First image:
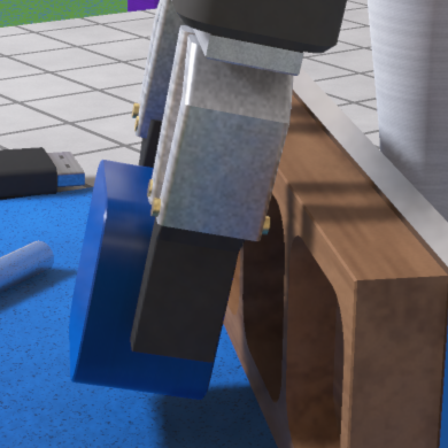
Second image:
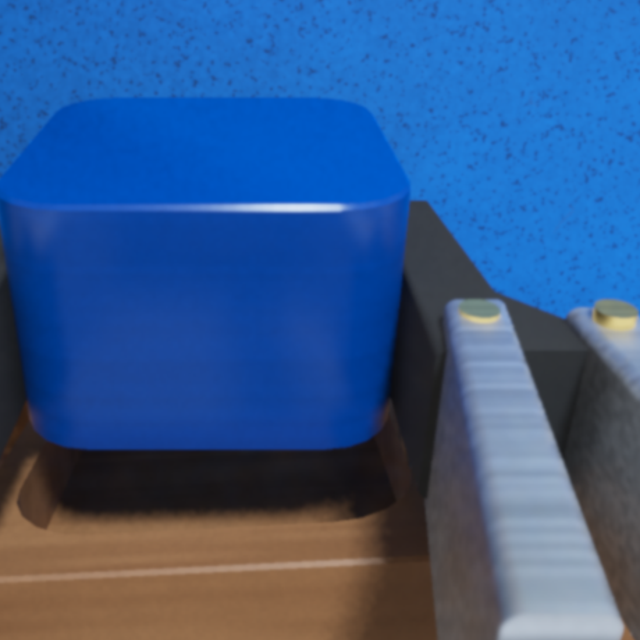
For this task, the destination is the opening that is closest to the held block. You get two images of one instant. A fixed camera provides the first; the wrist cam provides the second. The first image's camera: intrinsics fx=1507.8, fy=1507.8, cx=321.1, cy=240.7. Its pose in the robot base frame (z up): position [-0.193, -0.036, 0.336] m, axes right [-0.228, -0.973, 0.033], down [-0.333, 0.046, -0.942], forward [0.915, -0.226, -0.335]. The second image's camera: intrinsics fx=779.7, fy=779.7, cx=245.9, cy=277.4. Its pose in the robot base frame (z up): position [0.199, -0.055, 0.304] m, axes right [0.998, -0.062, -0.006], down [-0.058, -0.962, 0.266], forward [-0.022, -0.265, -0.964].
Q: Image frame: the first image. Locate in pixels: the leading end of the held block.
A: [213, 287]
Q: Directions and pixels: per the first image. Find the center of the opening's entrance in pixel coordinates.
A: [262, 279]
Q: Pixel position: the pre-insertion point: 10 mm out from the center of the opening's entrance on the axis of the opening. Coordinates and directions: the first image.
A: [226, 281]
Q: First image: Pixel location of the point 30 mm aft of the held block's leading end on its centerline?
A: [105, 270]
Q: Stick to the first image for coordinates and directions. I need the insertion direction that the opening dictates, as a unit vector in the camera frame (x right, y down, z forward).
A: [0.97, -0.05, 0.23]
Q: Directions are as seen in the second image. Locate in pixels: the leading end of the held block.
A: [213, 349]
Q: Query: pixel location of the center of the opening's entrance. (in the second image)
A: [218, 429]
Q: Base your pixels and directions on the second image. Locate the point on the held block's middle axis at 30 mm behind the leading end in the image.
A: [209, 175]
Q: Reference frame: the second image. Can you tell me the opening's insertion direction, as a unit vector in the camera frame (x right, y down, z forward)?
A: [0.06, 0.96, 0.27]
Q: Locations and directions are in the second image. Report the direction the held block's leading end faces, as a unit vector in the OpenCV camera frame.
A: [0.00, 0.89, 0.45]
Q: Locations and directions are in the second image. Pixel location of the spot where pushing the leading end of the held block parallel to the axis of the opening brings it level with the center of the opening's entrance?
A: [219, 425]
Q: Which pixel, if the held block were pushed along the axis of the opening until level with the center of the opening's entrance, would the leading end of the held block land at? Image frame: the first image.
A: [262, 285]
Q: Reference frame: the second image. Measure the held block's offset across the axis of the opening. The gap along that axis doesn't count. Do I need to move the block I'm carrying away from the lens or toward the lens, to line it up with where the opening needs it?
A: I need to move it toward the lens.
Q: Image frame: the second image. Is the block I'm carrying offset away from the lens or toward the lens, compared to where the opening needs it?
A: It's offset away from the lens.
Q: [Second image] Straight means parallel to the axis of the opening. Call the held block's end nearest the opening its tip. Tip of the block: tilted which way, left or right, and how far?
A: 2.7° to the left
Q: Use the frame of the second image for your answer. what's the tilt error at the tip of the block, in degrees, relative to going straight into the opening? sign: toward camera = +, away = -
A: -11.5°
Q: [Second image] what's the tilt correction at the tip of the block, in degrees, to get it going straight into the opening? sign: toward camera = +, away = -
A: +11.5°
